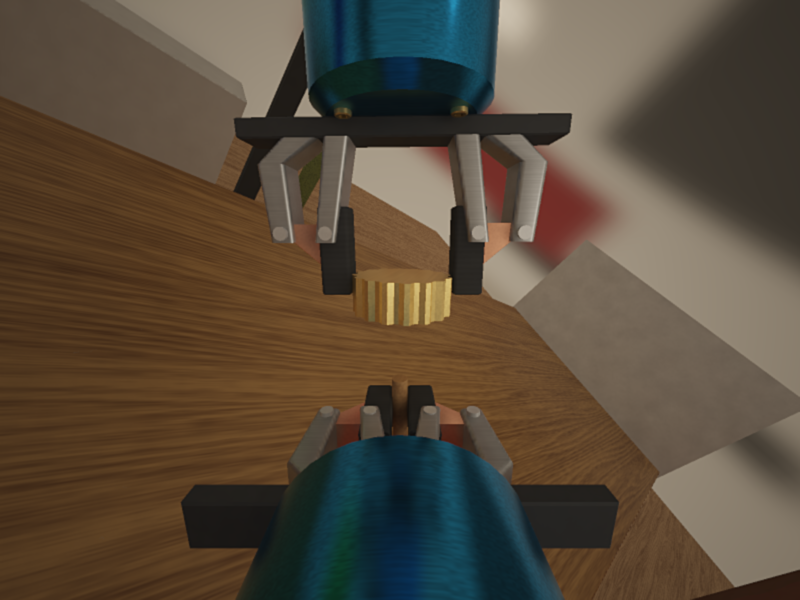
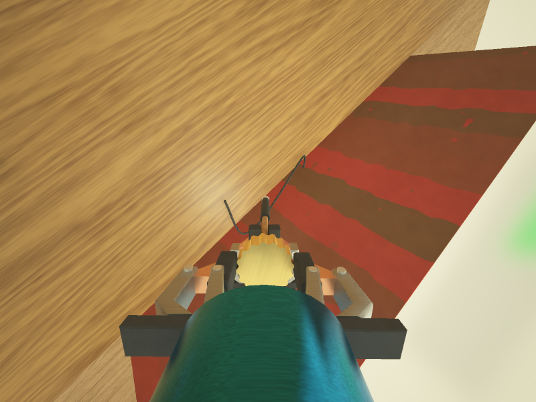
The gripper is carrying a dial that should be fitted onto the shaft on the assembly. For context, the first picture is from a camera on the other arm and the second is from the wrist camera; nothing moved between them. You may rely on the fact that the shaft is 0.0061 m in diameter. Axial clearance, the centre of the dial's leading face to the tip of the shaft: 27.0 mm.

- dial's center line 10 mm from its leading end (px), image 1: (402, 284)
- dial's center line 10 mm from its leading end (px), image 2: (265, 265)
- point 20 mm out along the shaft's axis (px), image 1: (399, 329)
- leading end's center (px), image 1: (401, 310)
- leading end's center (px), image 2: (264, 257)
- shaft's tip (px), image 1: (399, 378)
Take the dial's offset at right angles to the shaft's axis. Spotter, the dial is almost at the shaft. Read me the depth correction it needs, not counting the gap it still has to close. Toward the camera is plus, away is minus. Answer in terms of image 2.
-1.3 mm
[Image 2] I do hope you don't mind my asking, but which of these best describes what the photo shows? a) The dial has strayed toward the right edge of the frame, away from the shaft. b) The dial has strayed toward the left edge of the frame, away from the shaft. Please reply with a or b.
a
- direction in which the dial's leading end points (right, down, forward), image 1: [-0.02, 0.97, 0.24]
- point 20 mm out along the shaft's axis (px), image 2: (263, 254)
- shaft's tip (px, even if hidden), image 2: (264, 241)
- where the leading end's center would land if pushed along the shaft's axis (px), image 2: (265, 239)
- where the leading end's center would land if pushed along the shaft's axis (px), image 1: (401, 376)
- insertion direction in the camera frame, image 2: [0.00, -0.25, 0.97]
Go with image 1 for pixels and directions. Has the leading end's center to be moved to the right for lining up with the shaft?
no
